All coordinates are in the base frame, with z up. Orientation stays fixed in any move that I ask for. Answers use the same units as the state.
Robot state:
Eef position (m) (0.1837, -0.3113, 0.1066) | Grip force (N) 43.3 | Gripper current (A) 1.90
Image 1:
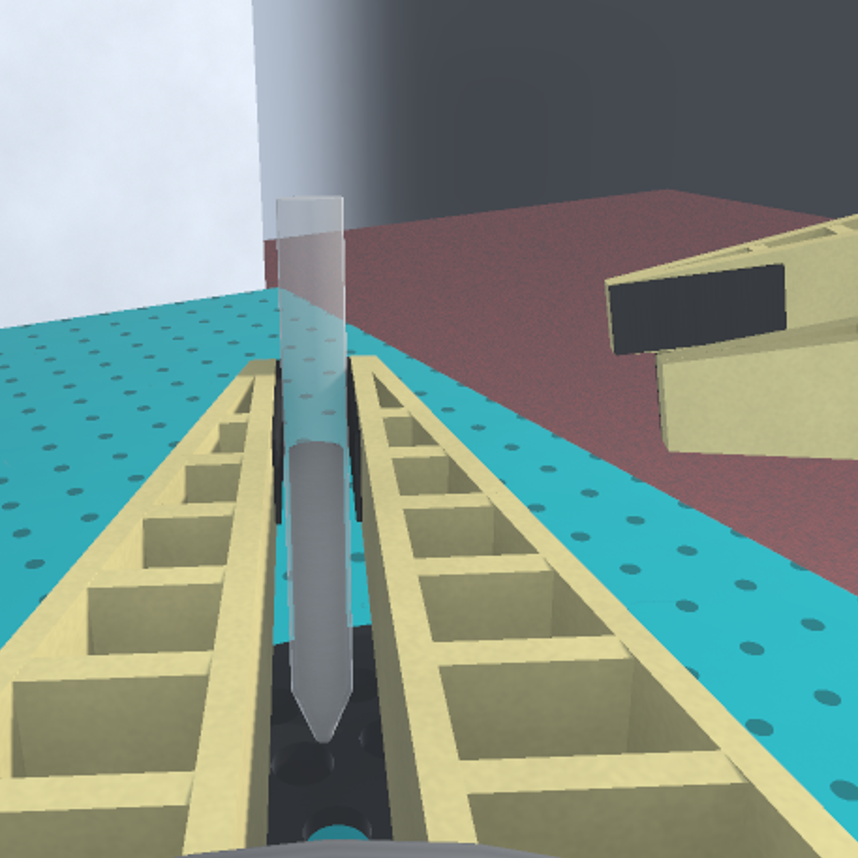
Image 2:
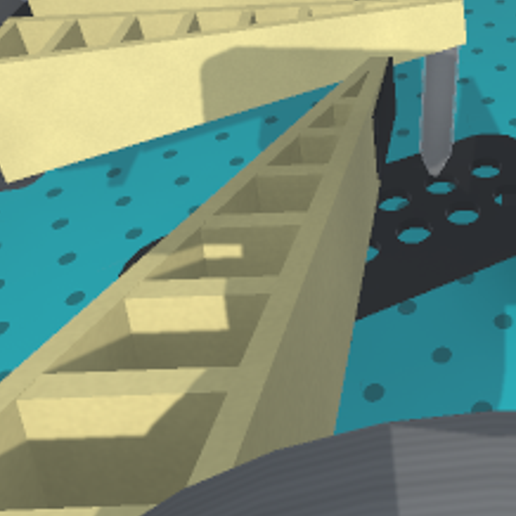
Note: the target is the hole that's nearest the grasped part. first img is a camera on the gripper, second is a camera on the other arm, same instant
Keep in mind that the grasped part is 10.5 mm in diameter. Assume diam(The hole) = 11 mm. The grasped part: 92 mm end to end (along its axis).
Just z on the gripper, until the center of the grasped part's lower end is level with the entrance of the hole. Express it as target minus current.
(0.0000, 0.0000, -0.0068)
